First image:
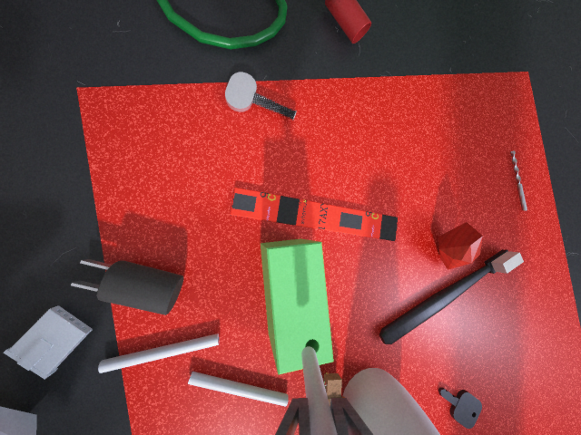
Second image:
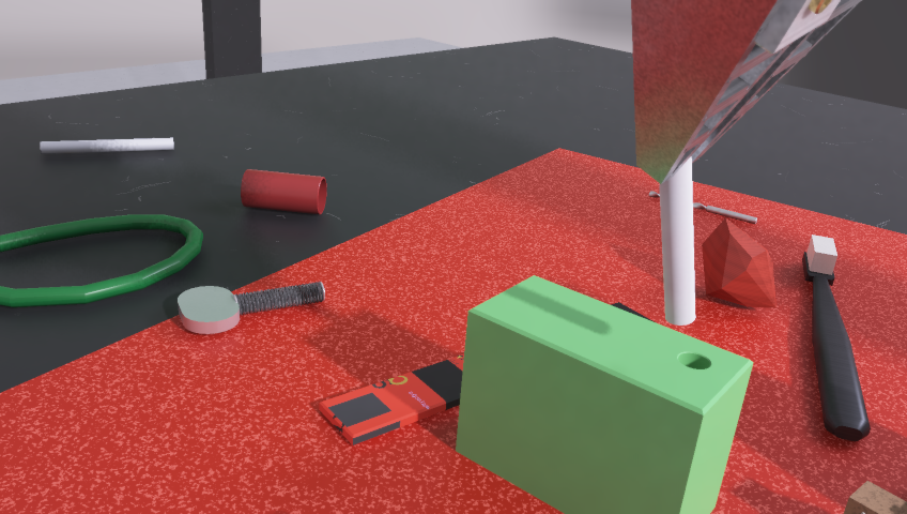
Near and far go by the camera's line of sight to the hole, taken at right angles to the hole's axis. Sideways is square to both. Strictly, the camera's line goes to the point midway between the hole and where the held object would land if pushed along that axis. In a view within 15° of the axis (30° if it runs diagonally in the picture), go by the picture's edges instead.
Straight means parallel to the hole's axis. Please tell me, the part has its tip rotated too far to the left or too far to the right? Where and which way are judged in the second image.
Too far to the right.

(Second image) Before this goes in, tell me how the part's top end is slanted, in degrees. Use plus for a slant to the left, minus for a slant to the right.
+11°

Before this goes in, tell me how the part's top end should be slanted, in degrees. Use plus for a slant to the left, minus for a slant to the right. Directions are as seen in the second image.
-11°

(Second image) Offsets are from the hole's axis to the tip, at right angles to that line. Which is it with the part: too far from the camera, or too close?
Too close to the camera, 3.8 mm.

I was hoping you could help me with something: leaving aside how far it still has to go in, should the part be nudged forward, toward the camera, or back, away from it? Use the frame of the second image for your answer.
back

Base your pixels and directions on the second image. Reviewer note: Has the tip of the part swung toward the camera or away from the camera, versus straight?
The tip has swung 8° away from the camera.

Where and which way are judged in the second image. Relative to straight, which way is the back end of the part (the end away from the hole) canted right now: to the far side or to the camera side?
Camera side

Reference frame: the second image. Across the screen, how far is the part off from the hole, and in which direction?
5.2 mm to the left

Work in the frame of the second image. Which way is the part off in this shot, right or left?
It's off to the left.
